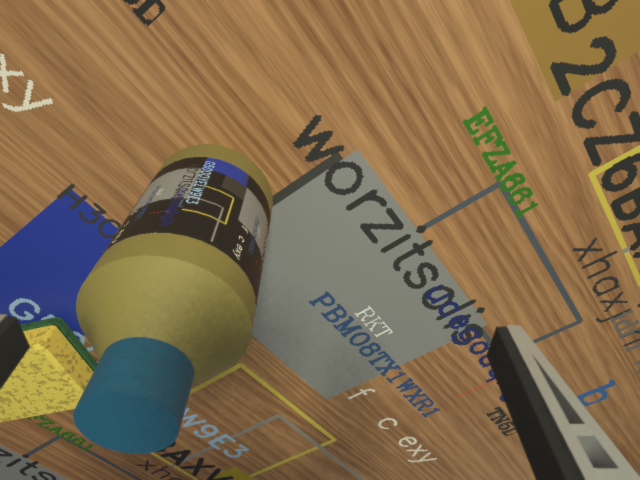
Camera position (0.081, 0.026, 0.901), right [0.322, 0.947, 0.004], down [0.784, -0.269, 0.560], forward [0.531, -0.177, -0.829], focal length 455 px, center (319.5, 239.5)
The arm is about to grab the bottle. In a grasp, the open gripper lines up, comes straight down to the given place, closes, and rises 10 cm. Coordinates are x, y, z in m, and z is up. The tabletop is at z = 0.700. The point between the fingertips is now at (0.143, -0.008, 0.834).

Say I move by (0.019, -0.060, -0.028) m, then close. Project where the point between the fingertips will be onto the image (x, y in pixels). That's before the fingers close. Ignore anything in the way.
(112, 354)

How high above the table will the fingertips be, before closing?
0.105 m

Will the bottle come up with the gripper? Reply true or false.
true
